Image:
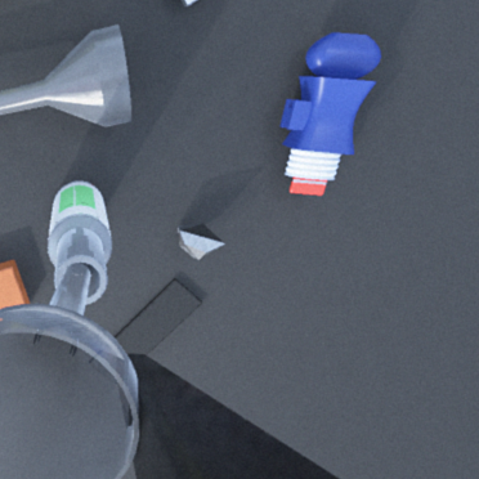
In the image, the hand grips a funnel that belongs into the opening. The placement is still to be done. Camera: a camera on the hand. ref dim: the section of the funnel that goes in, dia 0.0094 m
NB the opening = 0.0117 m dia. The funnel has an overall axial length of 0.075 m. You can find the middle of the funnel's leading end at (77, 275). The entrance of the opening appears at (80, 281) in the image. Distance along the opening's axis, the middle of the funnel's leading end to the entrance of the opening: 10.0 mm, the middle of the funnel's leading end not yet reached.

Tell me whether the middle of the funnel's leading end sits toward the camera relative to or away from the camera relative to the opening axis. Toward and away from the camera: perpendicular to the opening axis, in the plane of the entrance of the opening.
Toward
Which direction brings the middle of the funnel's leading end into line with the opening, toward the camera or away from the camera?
Away
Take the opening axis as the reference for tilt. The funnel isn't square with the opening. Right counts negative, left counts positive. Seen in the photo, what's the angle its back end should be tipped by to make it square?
-6°
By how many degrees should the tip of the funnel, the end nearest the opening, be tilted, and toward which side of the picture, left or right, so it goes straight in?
6° to the left
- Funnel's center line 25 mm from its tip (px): (66, 309)
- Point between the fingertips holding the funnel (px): (33, 361)
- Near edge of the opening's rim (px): (80, 262)
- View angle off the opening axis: 20°
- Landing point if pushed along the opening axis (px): (76, 264)
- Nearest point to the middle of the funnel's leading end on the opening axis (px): (81, 292)
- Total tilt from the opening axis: 6°
